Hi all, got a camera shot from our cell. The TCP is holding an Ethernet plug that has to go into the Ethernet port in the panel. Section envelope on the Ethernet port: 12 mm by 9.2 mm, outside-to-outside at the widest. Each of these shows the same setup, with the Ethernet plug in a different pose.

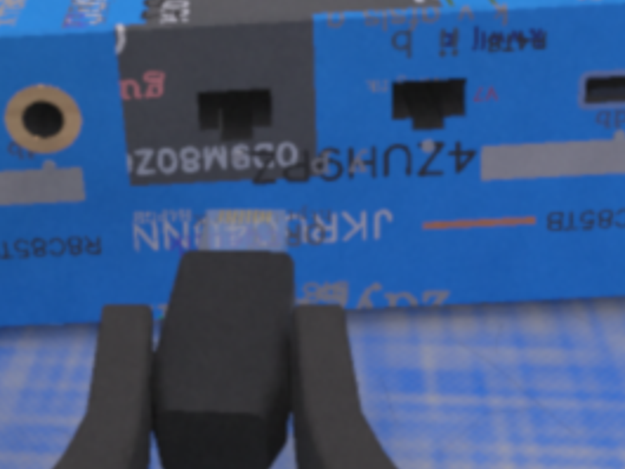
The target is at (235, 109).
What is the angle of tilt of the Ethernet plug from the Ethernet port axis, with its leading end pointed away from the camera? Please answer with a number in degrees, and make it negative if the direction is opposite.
5

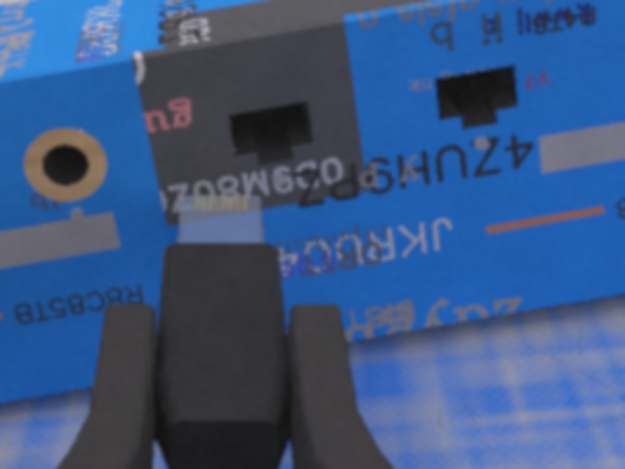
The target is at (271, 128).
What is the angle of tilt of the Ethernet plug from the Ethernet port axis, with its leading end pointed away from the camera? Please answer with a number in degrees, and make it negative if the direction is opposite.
-1

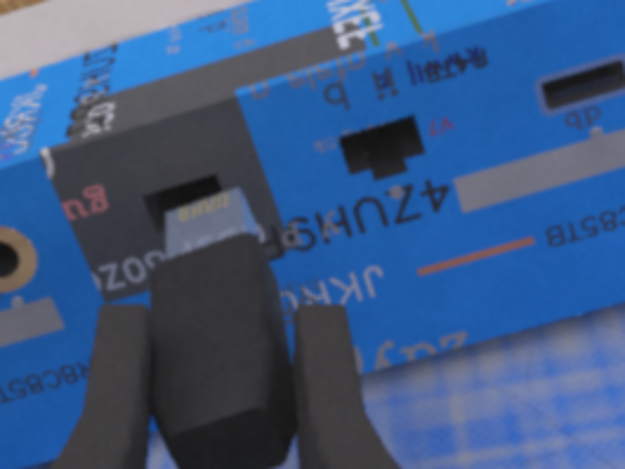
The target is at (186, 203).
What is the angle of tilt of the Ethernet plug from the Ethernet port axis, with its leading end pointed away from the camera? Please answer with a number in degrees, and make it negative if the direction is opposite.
1

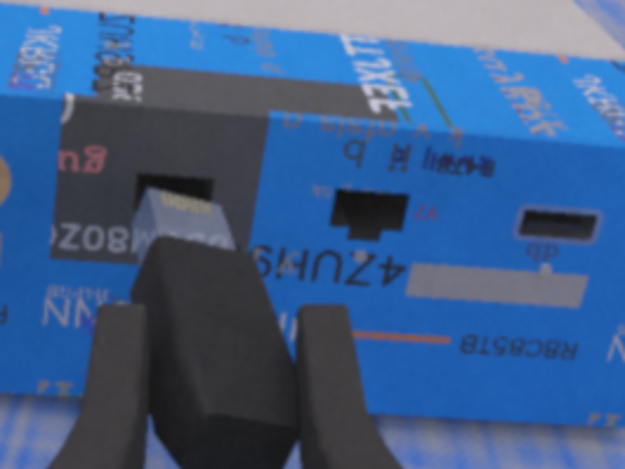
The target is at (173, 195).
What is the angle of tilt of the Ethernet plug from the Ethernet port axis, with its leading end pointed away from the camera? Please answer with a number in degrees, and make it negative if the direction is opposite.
0

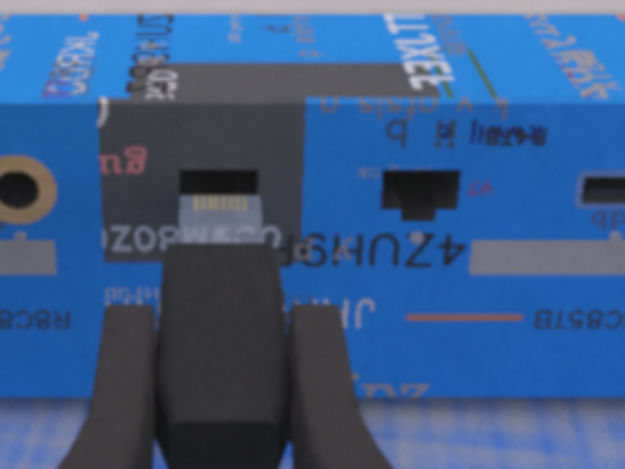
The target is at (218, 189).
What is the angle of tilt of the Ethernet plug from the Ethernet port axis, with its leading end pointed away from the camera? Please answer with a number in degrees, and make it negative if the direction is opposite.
0

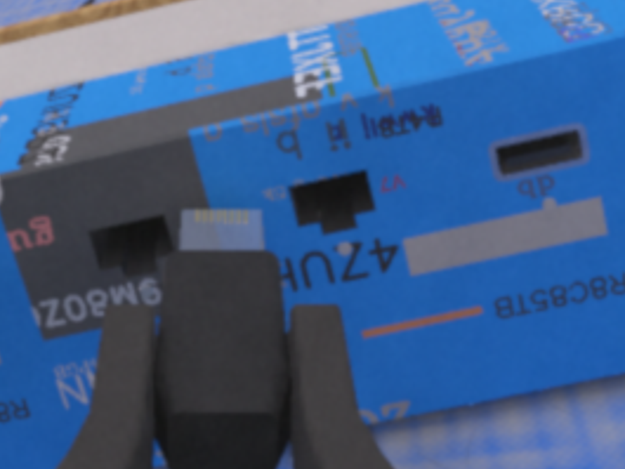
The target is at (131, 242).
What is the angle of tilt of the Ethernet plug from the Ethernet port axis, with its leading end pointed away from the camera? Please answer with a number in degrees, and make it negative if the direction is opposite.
0

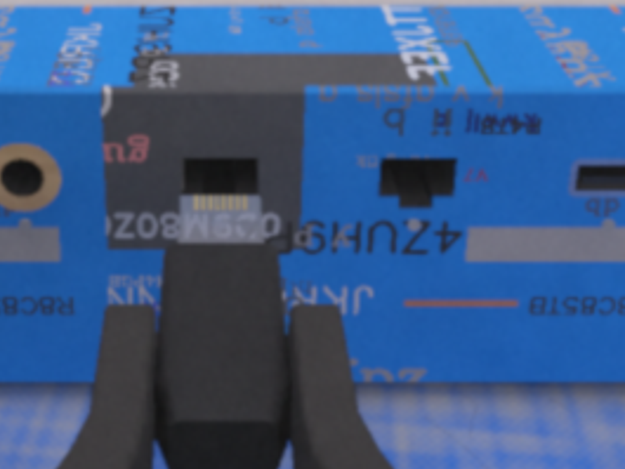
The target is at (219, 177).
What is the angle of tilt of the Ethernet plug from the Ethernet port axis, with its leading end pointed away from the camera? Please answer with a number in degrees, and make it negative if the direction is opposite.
0

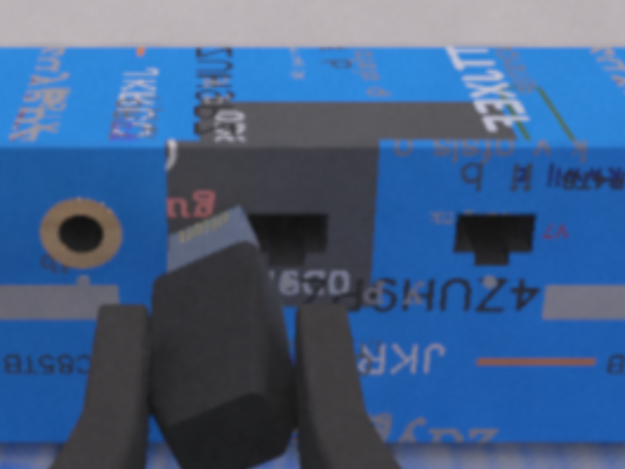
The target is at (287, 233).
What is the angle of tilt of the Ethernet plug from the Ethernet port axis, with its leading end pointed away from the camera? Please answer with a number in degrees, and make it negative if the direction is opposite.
7
